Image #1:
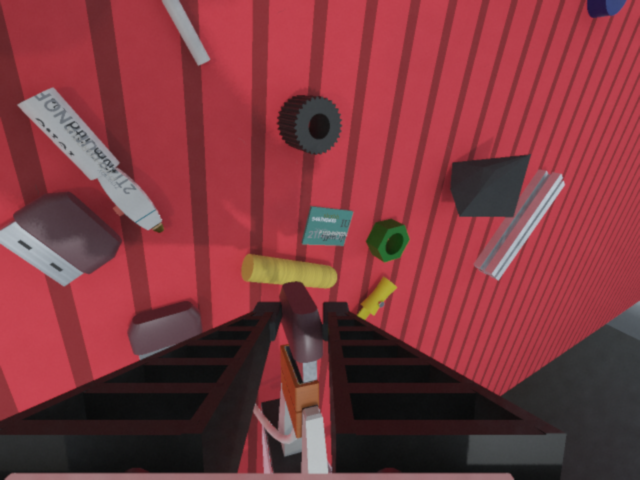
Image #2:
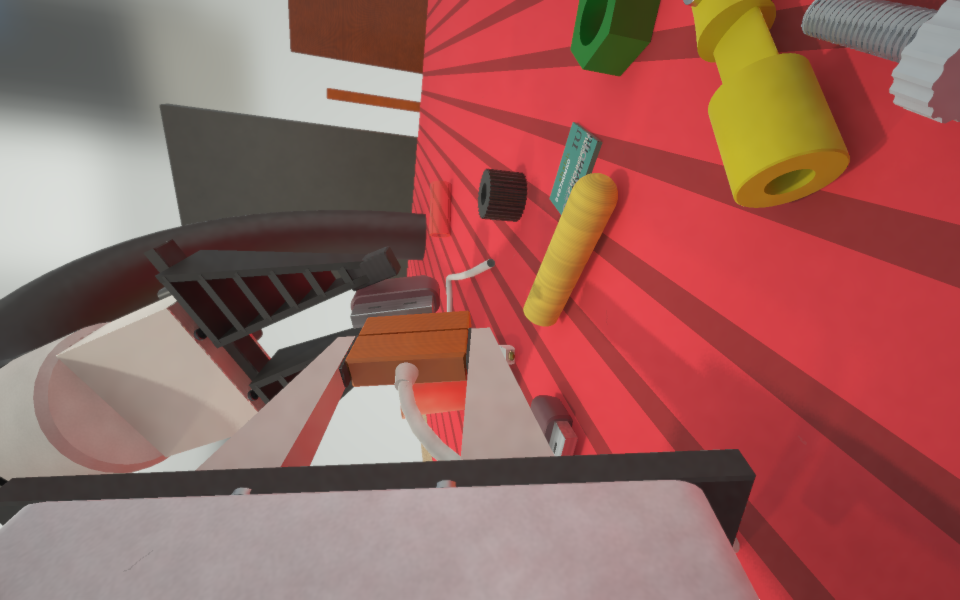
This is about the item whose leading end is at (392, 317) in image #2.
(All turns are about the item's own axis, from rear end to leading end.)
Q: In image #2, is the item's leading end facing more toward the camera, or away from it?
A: toward

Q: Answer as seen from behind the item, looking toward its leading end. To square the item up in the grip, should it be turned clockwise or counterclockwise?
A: clockwise

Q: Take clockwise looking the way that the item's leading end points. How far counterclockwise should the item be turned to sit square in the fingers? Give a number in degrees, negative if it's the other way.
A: -18

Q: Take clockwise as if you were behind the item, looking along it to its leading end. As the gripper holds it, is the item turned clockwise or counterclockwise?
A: counterclockwise

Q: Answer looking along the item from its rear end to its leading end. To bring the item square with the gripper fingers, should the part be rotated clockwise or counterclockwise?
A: clockwise
